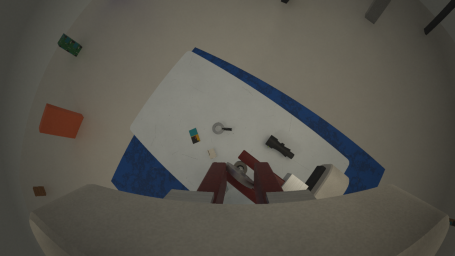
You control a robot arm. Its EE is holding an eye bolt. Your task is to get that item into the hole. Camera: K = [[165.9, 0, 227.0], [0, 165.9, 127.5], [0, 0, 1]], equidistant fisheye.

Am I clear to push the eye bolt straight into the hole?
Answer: Yes. It's lined up and straight, so push it straight in.
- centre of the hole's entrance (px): (240, 169)
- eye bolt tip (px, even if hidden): (240, 170)
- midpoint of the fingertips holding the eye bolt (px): (240, 174)
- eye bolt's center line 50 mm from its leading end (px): (239, 177)
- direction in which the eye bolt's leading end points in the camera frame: [0.09, 0.13, 0.99]

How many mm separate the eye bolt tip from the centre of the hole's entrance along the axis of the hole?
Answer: Unclear when looking along the axis: probably 0 to 15 mm. A side view would settle it.
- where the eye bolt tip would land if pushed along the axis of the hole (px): (240, 169)
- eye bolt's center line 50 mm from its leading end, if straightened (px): (239, 177)
